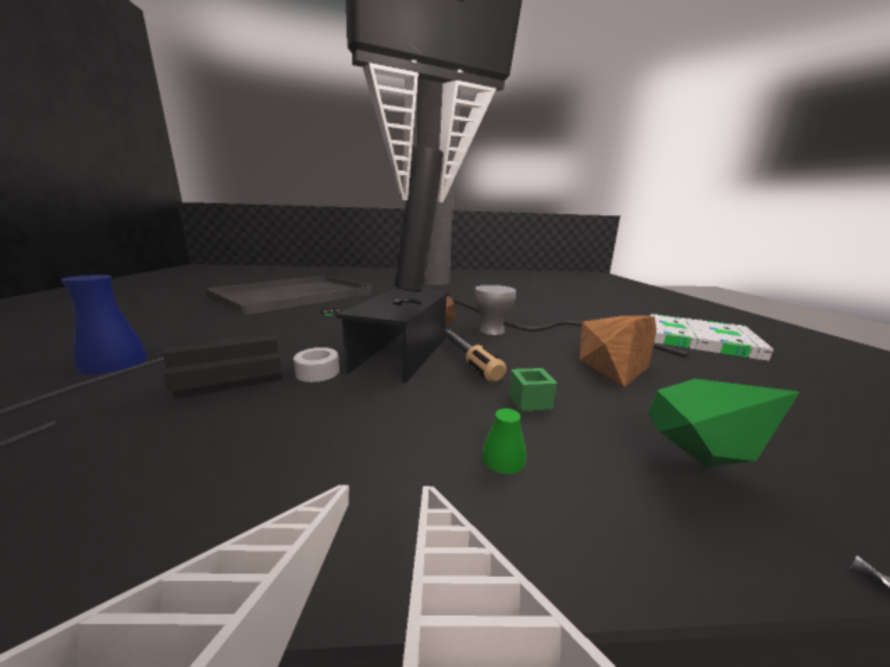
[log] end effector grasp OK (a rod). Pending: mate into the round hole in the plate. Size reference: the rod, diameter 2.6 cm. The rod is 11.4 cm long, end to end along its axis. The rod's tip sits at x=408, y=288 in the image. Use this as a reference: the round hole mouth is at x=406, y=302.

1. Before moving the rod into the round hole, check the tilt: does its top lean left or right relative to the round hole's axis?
Right
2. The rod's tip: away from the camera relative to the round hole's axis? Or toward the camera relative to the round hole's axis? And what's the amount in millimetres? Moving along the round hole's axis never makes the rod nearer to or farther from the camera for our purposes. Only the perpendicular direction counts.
Hard to tell from this view: probably between 10.0 mm toward and 13.0 mm away. I'd look again from closer, or from another side.
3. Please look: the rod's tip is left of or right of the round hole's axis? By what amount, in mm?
Right, 1.8 mm
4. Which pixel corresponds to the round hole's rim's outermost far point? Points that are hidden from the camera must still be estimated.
x=406, y=299
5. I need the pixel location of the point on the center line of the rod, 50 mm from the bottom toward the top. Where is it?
x=417, y=231
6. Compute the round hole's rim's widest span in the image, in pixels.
29 px
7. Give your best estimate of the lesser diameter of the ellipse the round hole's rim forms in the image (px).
7 px
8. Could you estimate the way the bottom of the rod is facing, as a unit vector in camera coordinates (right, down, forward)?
[-0.17, 0.95, 0.26]
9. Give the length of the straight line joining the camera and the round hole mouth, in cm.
30.4 cm
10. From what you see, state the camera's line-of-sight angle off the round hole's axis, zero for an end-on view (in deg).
77°
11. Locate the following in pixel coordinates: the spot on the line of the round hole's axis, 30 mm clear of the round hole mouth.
x=406, y=268
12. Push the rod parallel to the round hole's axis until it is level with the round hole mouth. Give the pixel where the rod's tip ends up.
x=408, y=302
